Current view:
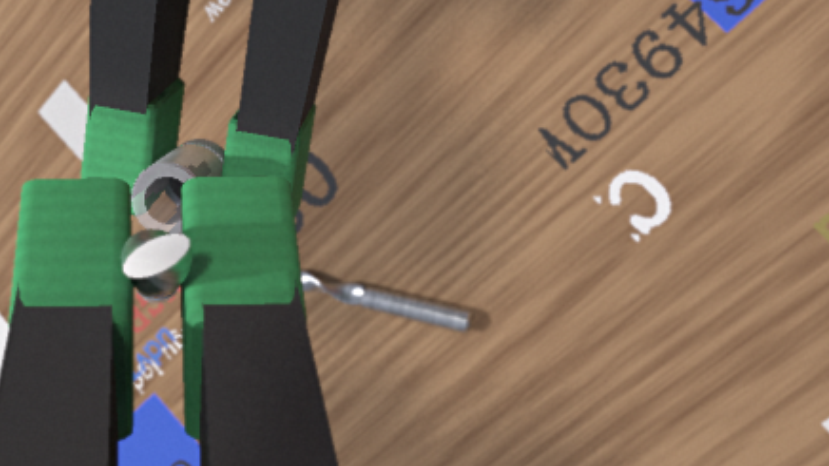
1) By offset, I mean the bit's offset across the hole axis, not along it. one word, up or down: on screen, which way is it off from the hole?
down
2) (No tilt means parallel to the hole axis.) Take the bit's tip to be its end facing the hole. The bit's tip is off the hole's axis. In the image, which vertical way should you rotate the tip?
Up
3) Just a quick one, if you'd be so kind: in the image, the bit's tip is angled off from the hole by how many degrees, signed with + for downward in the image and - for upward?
+17.4°
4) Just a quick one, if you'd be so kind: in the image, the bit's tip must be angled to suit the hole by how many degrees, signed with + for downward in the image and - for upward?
-17.4°
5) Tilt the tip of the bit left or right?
Right
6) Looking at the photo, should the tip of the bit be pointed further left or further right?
It should be pointed further right.
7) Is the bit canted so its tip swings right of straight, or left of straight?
Left
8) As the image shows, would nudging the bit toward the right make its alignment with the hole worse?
No
